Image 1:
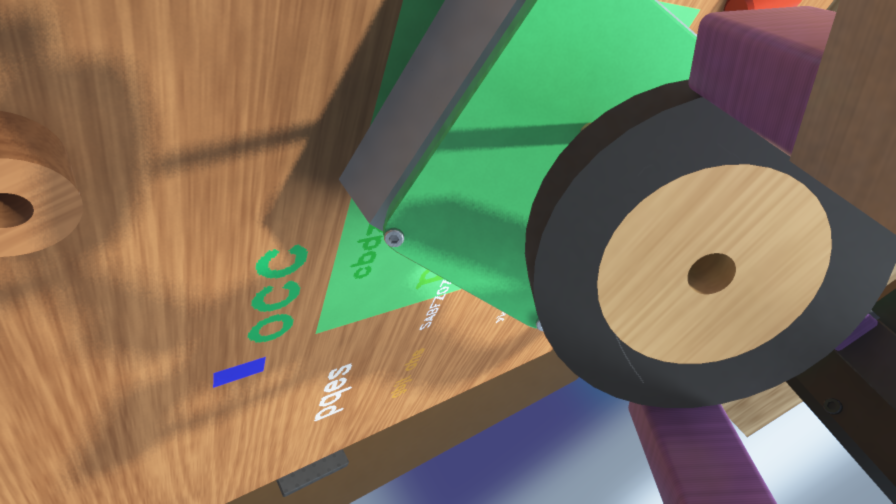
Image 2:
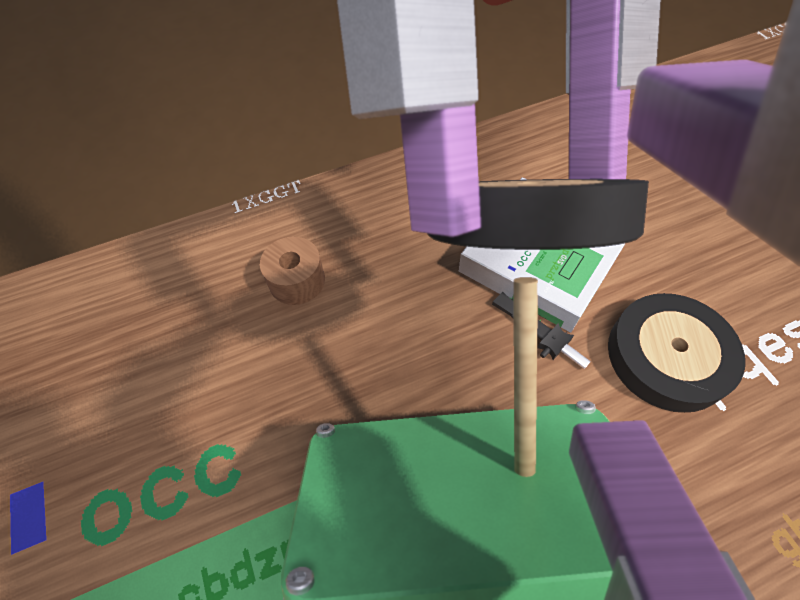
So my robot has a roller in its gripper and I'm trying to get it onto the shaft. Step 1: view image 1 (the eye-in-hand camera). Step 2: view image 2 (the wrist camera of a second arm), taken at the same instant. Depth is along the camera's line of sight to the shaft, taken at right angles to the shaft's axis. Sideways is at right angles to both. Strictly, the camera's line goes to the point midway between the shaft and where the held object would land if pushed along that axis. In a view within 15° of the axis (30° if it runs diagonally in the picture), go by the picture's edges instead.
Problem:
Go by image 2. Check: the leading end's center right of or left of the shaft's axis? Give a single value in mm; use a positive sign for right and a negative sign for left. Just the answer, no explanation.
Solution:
+1.0
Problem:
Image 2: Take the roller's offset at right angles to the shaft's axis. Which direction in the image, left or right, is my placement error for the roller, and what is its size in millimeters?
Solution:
Right, 1.0 mm
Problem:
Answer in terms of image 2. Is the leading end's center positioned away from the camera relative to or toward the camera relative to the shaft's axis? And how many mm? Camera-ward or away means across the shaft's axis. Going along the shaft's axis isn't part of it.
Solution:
3.4 mm away
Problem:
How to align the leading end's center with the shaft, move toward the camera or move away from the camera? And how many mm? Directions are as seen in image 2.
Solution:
3.4 mm toward
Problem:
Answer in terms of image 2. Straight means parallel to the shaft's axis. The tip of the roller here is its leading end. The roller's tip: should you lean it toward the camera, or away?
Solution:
away
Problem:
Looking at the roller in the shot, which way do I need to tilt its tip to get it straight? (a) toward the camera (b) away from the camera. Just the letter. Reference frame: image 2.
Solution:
b
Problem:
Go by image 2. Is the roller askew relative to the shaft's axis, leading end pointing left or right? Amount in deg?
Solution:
2° left
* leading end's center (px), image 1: [678, 238]
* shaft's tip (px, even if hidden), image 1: [659, 223]
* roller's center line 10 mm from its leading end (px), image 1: [702, 264]
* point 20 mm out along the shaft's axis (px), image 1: [701, 278]
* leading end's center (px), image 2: [529, 233]
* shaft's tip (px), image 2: [525, 279]
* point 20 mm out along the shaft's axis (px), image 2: [525, 205]
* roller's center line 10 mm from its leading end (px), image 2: [531, 195]
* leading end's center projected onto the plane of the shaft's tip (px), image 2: [529, 276]
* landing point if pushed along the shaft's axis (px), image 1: [656, 209]
